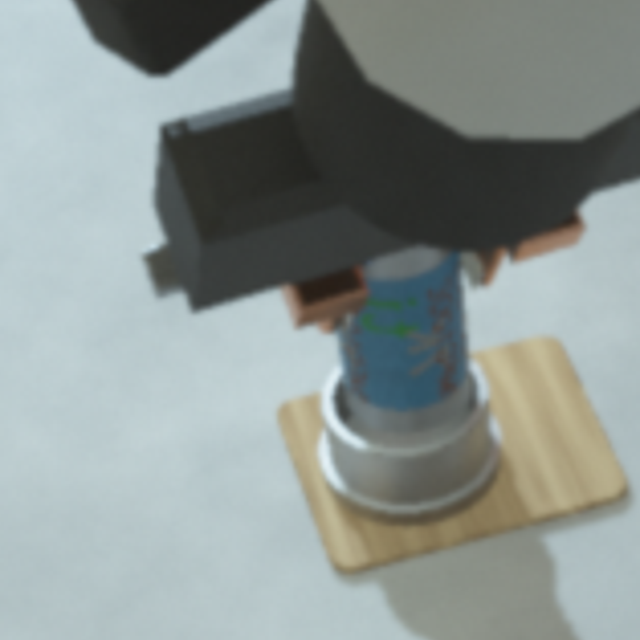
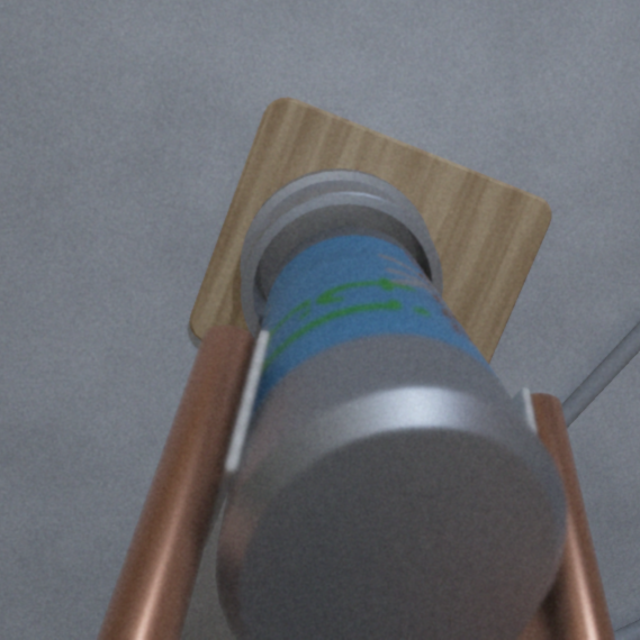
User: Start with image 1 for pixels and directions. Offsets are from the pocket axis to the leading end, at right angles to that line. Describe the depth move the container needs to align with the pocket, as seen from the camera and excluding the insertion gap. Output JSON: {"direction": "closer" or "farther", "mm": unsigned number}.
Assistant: {"direction": "farther", "mm": 1}

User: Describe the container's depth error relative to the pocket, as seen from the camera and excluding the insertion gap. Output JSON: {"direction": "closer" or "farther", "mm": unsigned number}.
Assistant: {"direction": "closer", "mm": 1}

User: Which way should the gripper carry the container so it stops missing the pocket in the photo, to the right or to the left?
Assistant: It should carry it to the left.

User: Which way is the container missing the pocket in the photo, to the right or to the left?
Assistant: It's missing it to the right.
